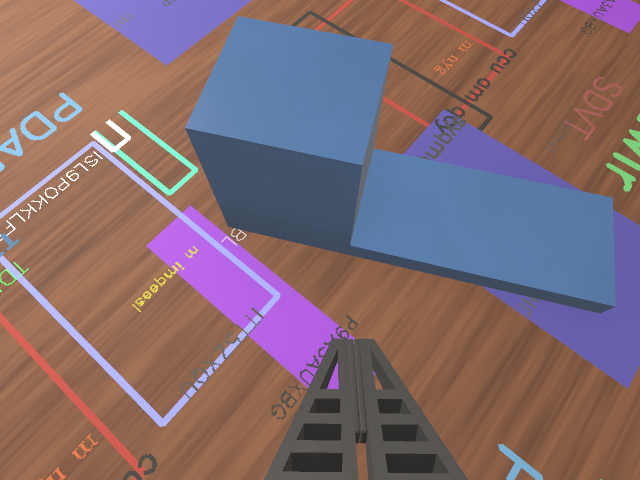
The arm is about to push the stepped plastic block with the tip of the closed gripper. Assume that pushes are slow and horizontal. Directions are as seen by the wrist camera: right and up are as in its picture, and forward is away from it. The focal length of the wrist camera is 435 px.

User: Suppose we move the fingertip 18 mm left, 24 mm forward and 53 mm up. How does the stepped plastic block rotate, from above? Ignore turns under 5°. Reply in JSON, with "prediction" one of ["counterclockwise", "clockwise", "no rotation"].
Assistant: {"prediction": "clockwise"}

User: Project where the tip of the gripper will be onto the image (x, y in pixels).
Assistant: (298, 184)

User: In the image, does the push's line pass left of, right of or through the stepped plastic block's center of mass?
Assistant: Left of it
